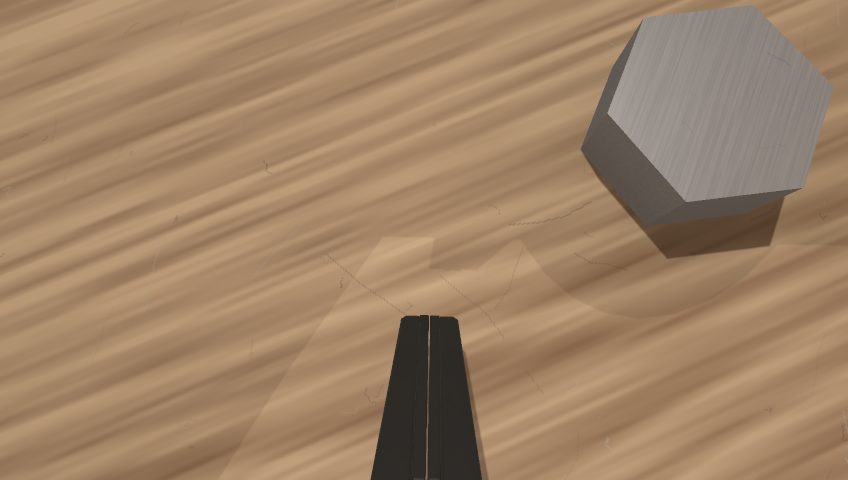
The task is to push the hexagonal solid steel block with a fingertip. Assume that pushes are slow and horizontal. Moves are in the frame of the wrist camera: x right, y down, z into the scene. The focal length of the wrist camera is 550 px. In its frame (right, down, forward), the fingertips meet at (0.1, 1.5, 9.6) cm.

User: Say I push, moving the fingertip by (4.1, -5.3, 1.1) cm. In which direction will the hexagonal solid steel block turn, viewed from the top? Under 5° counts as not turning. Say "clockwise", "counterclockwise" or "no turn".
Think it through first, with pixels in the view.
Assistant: The push goes from (429, 324) to (638, 43).
In the view, it goes mostly up.
The center of mass is at (697, 120). Projected to the push's height, it's at (703, 115).
The push's line passes left of the center of mass.
Pushing up, left of the center of mass, turns it clockwise.
Answer: clockwise
